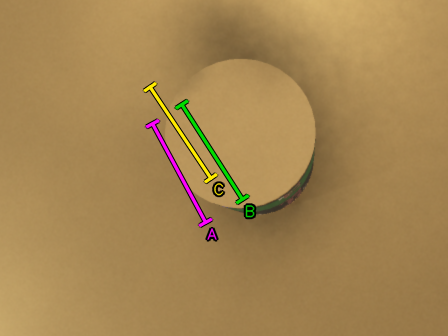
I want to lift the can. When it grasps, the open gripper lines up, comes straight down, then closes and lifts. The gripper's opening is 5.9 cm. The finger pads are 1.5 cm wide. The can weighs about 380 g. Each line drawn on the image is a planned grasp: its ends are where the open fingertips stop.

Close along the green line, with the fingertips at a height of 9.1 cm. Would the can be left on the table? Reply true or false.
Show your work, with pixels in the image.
Open fingertips: (181, 104) and (242, 199)
Way in: a finger hits the can at (253, 192).
Answer: true
